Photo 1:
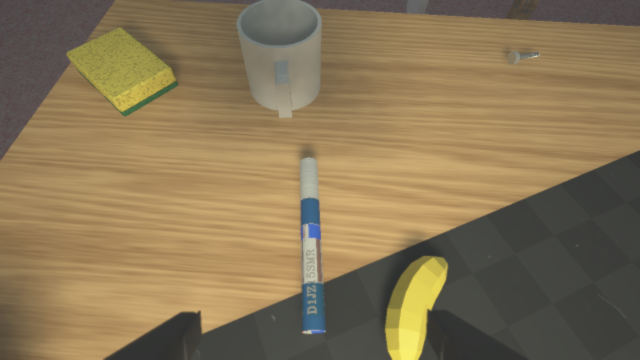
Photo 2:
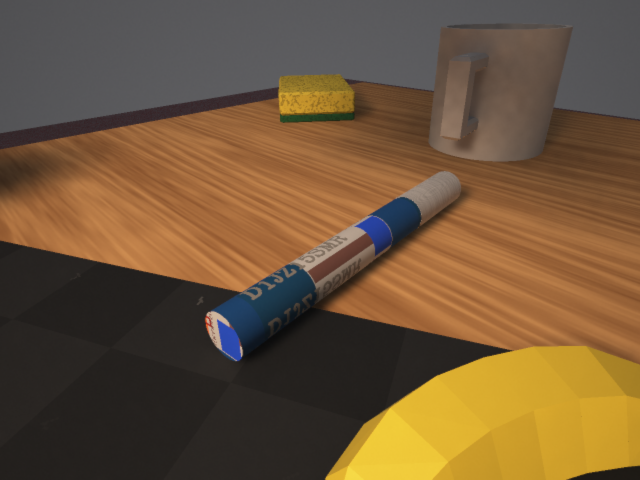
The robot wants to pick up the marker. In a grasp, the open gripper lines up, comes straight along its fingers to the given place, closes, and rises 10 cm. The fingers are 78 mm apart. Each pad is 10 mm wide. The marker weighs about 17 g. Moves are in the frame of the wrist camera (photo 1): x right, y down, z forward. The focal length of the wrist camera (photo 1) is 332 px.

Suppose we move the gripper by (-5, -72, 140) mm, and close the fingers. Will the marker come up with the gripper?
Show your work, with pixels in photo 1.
Open fingertips: (260, 151) and (362, 151)
Their height above the table: 49 mm
Way in: clear.
Between the pads: nothing. They close 47 mm to the side of it.
Answer: No.

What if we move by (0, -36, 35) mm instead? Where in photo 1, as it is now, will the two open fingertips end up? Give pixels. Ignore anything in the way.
(229, 211) and (401, 211)

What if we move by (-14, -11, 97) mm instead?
(234, 240) and (356, 240)

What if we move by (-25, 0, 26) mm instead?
(164, 297) and (347, 296)

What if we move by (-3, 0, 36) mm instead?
(223, 289) and (394, 288)

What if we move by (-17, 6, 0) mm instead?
(152, 341) and (376, 339)

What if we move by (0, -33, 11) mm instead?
(211, 223) and (417, 223)

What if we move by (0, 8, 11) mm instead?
(212, 333) and (416, 331)

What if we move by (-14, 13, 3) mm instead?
(165, 357) and (384, 355)
